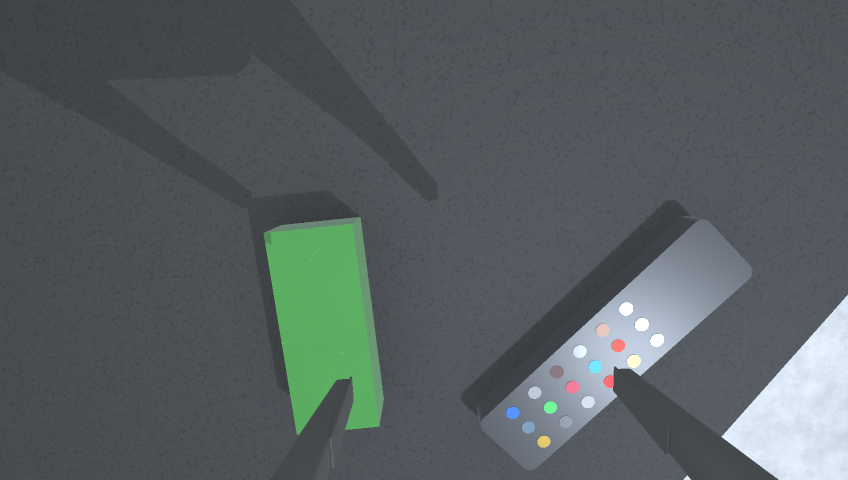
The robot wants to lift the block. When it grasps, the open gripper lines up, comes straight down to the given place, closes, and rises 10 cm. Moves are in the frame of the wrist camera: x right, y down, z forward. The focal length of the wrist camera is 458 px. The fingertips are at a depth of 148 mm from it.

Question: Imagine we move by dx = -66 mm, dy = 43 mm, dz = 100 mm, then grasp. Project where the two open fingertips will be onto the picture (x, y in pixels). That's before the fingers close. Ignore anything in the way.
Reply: [259, 407] and [414, 401]

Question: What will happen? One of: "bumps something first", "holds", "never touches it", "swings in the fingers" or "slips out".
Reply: holds

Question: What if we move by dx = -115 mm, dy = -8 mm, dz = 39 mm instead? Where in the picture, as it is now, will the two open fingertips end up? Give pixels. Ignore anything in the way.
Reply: [85, 338] and [291, 331]

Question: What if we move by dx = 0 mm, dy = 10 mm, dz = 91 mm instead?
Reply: [380, 350] and [541, 344]
